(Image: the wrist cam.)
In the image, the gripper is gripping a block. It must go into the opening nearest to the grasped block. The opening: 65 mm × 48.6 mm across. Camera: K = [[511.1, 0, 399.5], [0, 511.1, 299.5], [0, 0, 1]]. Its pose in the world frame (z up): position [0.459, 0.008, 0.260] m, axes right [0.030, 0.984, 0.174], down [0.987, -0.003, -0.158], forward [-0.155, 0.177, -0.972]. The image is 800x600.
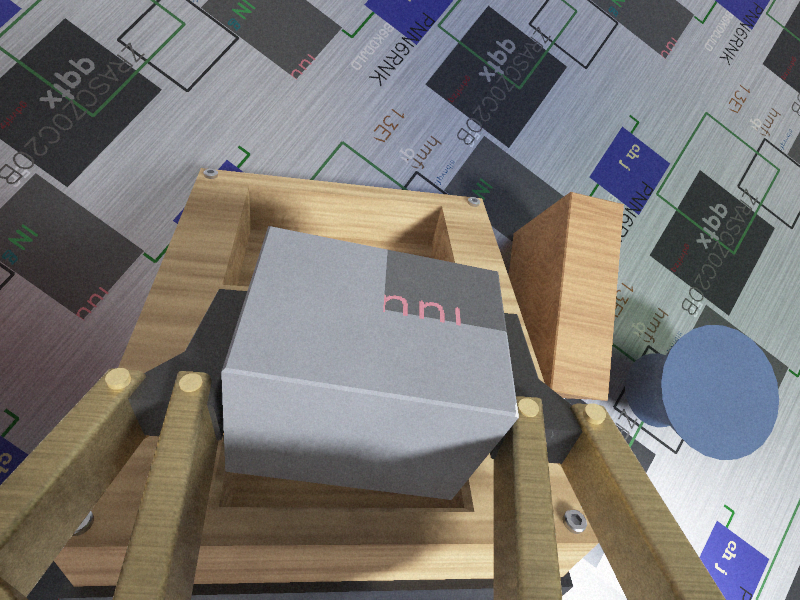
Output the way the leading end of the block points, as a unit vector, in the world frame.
[0.53, -0.10, -0.84]

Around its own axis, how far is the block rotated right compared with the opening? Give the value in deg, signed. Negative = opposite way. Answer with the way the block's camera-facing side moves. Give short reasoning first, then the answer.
Across its leading end, its midline runs from (247, 399) to (446, 428)
Matched to the opening, that would run from (245, 407) to (445, 421)
So it's rolled about 5° left
=> -5

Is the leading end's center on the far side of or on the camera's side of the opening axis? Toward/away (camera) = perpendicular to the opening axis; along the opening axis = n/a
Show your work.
Leading end at (349, 414), opening at (347, 424)
Gap along the axis ≈ 7.4 mm
Pushed straight in, it lands at (347, 428)
Its miss has a component of 4.7 px towards the camera
Scale that way ≈ 2.94 px/mm
Offset = 4.7 / 2.94 = 1.6 mm
=> camera's side

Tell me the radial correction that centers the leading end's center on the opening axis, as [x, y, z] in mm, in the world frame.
[-1.3, 0.1, -1.0]

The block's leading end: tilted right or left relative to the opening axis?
left

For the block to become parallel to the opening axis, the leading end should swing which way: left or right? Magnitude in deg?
right, 4°

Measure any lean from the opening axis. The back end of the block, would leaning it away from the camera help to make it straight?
Yes

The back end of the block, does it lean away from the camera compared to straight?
No

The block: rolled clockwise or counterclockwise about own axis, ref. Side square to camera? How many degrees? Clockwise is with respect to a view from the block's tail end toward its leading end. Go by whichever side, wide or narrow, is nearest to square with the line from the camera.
counterclockwise, 10°

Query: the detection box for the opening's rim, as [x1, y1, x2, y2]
[218, 355, 466, 504]

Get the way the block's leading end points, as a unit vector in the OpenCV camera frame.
[-0.23, 0.65, 0.72]

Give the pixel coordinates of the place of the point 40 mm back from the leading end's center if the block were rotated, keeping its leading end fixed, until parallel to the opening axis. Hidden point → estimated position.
(366, 316)

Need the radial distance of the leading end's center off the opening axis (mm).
1.6 mm
